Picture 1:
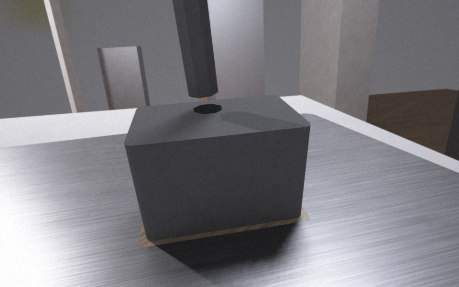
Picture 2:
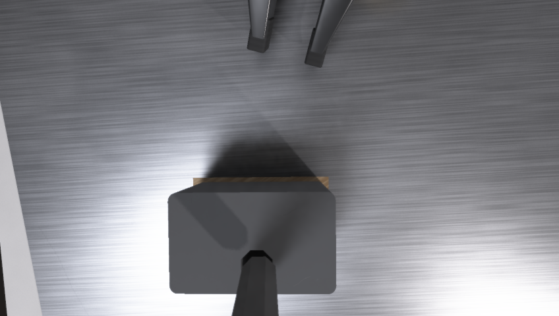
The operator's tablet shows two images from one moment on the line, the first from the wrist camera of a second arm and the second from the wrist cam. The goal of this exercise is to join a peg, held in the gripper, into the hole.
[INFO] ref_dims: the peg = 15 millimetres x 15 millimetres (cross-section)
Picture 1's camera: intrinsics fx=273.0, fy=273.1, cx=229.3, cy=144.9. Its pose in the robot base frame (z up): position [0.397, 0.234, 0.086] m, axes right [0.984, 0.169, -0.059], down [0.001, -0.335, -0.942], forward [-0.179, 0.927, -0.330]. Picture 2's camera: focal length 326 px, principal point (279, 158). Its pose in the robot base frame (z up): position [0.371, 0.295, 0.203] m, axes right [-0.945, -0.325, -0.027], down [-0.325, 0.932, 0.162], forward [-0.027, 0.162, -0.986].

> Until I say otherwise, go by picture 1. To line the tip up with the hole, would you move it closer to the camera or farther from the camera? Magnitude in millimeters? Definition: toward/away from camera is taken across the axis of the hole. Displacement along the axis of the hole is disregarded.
0.2 mm farther

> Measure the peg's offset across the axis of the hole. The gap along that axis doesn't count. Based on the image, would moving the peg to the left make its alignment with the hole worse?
Yes

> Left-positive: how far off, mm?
1.9 mm

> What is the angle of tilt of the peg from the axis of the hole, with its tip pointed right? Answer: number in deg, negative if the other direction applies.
4

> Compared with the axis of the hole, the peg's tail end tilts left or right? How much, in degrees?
4° left
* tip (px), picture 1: (203, 93)
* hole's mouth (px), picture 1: (208, 108)
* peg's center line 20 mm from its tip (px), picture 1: (197, 53)
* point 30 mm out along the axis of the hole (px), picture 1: (203, 49)
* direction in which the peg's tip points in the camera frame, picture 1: [0.10, 0.88, 0.47]
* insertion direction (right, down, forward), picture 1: [0.03, 0.89, 0.46]
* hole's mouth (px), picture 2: (256, 265)
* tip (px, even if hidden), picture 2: (259, 272)
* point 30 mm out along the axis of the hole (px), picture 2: (249, 293)
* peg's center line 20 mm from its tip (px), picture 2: (257, 291)
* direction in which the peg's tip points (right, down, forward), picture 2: [-0.04, -0.02, 1.00]
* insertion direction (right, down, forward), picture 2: [0.03, -0.02, 1.00]
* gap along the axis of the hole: 8.4 mm
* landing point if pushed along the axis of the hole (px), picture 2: (260, 265)
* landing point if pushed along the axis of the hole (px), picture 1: (204, 109)

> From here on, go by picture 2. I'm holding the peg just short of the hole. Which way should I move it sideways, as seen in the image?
Left.

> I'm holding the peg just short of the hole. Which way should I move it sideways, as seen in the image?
Left.
